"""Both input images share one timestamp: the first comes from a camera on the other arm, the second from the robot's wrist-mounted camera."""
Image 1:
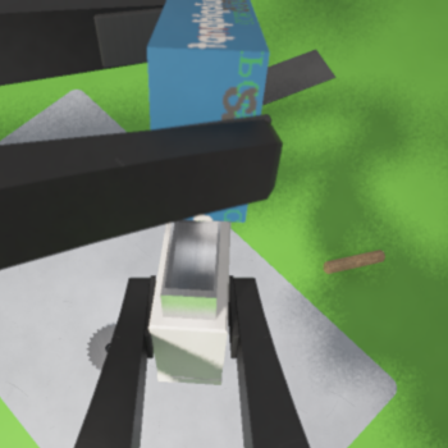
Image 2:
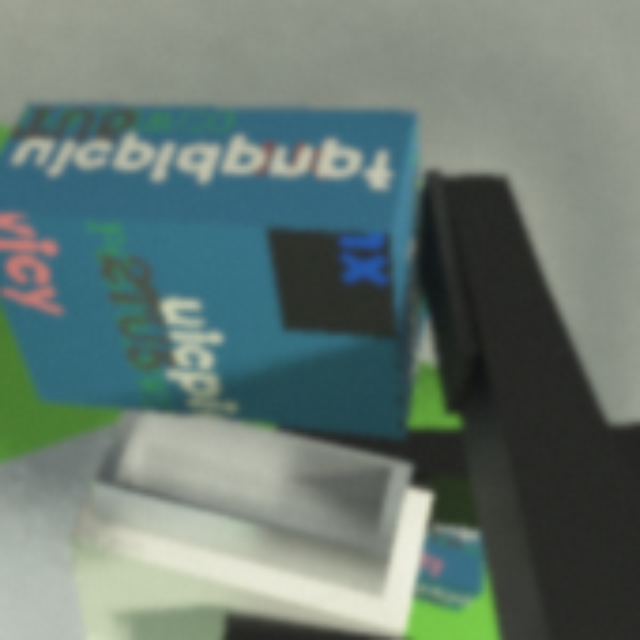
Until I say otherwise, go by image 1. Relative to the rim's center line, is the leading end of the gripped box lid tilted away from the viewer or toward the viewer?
Toward
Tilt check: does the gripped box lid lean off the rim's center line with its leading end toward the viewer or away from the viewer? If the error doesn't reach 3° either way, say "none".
Toward
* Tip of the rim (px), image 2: (253, 473)
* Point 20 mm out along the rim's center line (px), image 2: (256, 381)
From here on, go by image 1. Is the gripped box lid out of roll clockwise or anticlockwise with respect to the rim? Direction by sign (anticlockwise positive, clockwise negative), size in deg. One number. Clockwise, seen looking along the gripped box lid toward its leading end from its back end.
3
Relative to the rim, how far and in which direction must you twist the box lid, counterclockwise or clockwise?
Twist it 3° clockwise.
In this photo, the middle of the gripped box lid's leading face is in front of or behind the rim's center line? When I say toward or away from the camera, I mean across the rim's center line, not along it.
Behind
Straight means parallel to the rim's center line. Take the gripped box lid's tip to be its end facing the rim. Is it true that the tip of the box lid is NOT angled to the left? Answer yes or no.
no
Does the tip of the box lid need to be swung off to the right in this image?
Yes.
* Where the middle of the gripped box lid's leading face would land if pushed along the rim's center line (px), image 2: (232, 456)
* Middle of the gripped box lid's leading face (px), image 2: (233, 359)
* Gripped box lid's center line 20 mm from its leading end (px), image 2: (206, 237)
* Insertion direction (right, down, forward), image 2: [0.02, 0.68, 0.74]
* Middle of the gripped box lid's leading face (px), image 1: (201, 170)
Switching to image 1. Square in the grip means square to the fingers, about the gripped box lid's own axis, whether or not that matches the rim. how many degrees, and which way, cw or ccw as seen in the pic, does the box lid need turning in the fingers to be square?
15° ccw
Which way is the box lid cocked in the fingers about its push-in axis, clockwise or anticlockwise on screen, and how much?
clockwise, 15°
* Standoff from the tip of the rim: 20.9 mm
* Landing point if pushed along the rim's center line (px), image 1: (200, 232)
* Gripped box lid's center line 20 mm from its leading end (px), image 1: (205, 80)
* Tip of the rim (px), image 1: (194, 240)
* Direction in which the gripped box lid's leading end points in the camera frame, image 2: [0.17, 0.72, 0.67]
